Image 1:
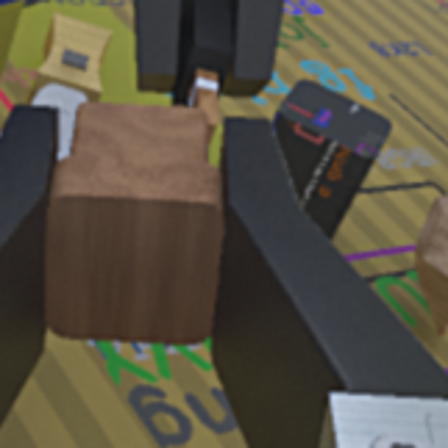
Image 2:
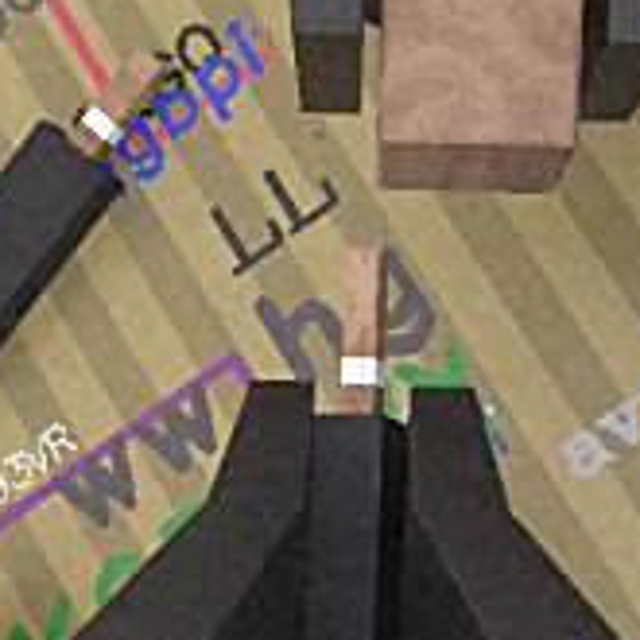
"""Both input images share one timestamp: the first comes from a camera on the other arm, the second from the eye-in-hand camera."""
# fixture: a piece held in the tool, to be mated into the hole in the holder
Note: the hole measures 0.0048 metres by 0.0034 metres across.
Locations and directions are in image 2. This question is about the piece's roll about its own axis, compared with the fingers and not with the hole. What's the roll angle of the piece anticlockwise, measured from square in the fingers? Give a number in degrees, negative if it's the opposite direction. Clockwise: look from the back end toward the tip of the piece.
13
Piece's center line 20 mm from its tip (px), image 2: (360, 480)
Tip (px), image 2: (368, 252)

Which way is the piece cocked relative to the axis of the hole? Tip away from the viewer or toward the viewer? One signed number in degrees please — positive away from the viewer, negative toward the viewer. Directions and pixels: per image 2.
0
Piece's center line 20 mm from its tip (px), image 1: (202, 67)
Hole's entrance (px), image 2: (470, 169)

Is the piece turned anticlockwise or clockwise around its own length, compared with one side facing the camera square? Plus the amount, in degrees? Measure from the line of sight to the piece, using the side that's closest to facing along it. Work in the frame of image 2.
Can't tell exactly from this view: somewhere between 9 degrees anticlockwise and 47 degrees anticlockwise. A closer look or another angle would help.
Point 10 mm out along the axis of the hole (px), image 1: (140, 125)
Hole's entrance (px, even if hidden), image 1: (138, 163)
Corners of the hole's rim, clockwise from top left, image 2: (452, 161), (492, 163), (487, 176), (449, 175)

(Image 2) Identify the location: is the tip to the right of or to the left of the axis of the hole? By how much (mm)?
Left, 8.7 mm

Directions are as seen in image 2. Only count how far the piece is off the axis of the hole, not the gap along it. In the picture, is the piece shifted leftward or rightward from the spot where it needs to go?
It's shifted leftward.
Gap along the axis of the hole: 7.7 mm
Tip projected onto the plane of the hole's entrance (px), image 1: (205, 163)
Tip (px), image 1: (204, 133)

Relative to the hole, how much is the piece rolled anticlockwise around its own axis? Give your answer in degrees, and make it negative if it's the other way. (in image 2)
13
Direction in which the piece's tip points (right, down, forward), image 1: [-0.04, 0.57, -0.82]
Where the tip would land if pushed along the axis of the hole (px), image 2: (371, 164)

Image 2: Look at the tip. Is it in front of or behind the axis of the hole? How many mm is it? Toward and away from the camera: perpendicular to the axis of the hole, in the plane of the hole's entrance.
In front, 0.8 mm
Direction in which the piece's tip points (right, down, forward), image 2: [0.04, -1.00, 0.01]
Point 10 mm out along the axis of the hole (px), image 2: (466, 282)
